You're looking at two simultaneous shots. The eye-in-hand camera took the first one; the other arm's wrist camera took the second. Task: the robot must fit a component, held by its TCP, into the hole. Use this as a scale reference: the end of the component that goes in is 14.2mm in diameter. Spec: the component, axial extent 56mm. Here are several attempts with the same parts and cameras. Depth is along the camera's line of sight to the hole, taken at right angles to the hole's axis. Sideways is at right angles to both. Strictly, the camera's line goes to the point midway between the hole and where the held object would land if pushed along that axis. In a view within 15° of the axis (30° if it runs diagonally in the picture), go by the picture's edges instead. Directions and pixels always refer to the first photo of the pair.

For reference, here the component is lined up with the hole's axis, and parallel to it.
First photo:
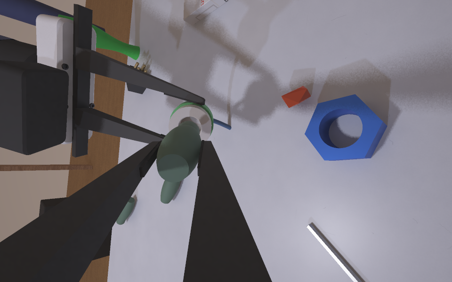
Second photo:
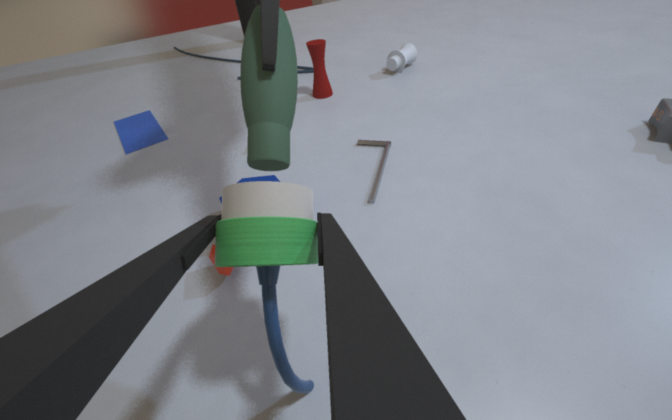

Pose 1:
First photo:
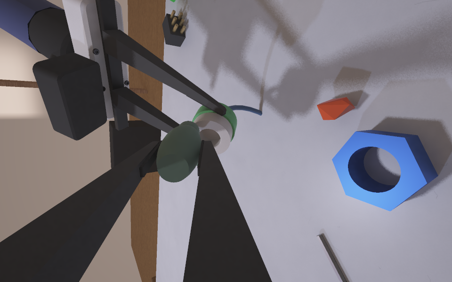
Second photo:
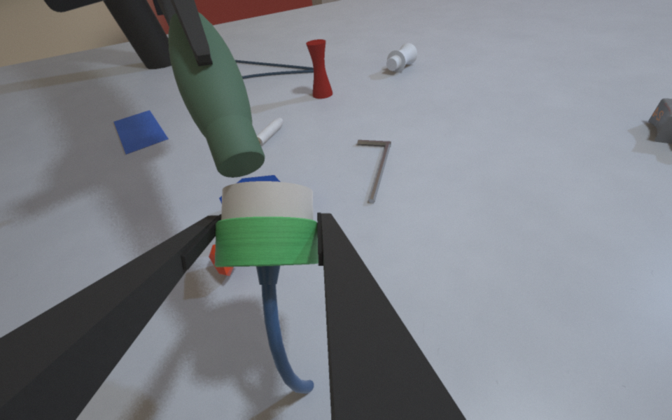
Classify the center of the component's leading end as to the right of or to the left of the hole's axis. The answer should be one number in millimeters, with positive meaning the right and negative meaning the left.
-14.3

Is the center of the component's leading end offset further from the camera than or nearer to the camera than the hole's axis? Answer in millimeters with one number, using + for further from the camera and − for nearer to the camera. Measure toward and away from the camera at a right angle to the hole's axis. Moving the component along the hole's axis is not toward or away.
-2.5

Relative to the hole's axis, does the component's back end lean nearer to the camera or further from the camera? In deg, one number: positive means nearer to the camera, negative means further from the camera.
23

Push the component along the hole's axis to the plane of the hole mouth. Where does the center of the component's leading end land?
[191, 127]

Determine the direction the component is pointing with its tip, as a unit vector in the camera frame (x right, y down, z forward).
[-0.06, -0.30, 0.95]

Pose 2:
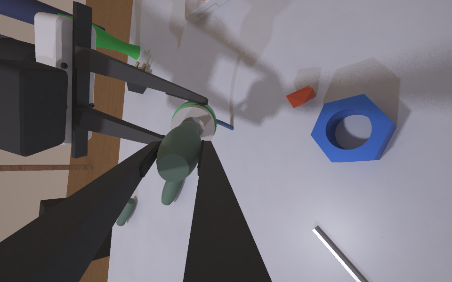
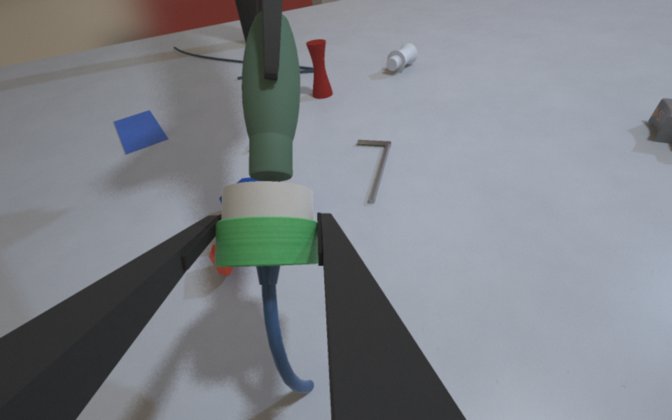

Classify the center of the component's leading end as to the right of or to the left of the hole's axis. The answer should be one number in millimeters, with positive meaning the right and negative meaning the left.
-1.8

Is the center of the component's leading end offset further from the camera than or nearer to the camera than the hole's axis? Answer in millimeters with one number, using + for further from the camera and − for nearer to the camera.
1.4

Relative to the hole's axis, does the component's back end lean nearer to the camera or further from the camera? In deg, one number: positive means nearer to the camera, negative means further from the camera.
0

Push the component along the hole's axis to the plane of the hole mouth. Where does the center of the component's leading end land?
[189, 129]

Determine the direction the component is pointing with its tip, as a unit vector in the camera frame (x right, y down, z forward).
[-0.06, -0.30, 0.95]
